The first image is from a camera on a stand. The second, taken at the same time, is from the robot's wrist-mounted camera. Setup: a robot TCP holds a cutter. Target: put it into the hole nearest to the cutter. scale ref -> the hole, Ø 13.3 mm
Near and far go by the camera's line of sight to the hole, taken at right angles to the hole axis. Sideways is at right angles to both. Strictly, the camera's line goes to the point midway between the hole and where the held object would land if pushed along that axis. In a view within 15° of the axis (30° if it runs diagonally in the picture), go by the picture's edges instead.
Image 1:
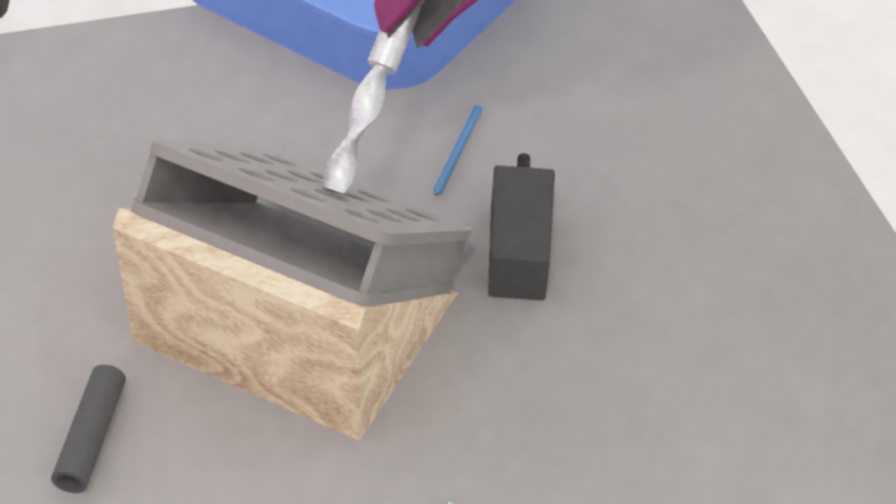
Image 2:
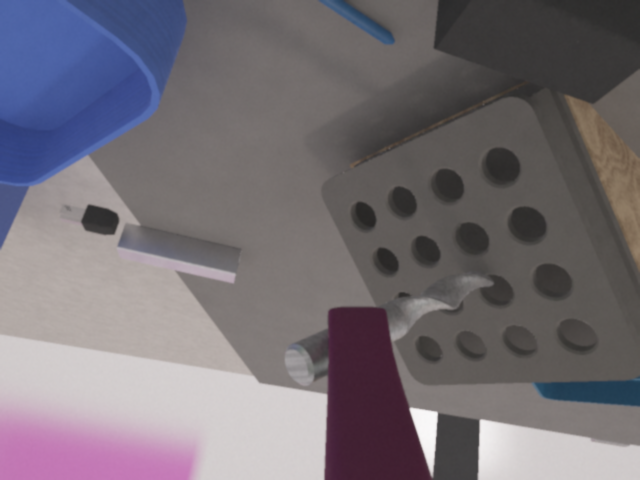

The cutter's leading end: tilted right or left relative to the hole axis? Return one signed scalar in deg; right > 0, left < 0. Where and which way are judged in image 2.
12
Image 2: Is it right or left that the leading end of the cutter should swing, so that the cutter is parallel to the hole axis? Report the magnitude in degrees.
Left, 12°
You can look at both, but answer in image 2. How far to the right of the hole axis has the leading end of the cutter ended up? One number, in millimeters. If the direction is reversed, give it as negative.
-7.0
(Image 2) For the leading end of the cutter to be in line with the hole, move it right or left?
Right
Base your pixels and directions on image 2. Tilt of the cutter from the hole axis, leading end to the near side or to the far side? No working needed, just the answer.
Far side
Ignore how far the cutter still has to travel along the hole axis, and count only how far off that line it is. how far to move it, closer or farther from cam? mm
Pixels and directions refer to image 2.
farther, 0.8 mm
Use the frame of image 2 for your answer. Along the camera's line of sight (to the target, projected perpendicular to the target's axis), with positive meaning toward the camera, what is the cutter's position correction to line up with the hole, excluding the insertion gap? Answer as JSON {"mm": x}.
{"mm": -0.8}
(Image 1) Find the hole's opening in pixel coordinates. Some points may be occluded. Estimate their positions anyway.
[332, 195]
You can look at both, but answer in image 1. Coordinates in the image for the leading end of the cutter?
[332, 190]
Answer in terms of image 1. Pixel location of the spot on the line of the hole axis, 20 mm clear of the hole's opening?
[349, 145]
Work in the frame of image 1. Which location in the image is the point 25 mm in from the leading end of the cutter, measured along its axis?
[356, 129]
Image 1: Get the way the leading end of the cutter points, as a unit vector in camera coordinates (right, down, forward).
[-0.36, 0.93, -0.09]
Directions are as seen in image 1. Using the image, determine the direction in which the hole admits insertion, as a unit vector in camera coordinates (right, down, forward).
[-0.32, 0.94, 0.13]
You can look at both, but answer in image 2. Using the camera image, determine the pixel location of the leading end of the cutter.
[479, 278]
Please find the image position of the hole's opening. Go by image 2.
[494, 291]
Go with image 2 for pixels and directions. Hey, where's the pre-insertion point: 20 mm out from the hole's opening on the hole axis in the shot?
[471, 318]
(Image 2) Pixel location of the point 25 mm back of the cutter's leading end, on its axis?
[441, 297]
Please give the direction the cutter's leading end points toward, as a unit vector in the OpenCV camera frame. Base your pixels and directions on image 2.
[0.73, -0.20, 0.65]
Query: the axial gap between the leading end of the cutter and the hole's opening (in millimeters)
1.0 mm
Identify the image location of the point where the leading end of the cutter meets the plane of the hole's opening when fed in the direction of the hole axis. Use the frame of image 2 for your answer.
[480, 277]
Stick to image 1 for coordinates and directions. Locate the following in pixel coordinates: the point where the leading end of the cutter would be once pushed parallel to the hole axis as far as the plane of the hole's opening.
[331, 193]
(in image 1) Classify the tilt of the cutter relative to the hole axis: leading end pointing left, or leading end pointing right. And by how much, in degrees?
Left, 3°
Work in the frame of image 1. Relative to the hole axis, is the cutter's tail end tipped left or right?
Right
